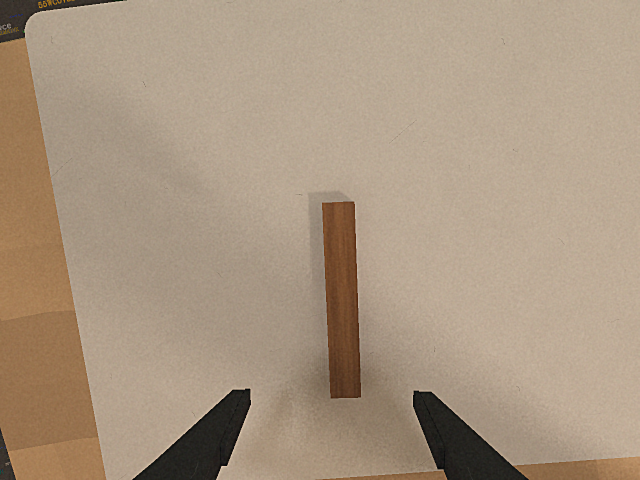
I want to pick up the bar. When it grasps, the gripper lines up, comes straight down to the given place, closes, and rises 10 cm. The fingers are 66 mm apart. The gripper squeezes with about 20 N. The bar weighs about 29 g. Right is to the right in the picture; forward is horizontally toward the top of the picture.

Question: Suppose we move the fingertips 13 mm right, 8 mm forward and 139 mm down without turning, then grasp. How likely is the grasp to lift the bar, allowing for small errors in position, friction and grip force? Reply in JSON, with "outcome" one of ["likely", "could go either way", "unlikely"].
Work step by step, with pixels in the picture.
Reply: Open fingertips: (305, 291) and (390, 291)
Their height above the table: 4 mm
Way in: clear.
The fingers overlap it by 9 mm from their tips.
Width at the pads: 24 mm
Once gripped, the pads press on it head-on.
Weight: about 29 g
Center of mass: (341, 300), 7 mm horizontally from the middle of where it's gripped
The pads can hold that.
Answer: {"outcome": "likely"}

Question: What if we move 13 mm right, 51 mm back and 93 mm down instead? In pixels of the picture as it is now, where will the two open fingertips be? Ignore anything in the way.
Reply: (300, 393) and (398, 394)

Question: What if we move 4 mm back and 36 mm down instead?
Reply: (266, 365) and (396, 366)
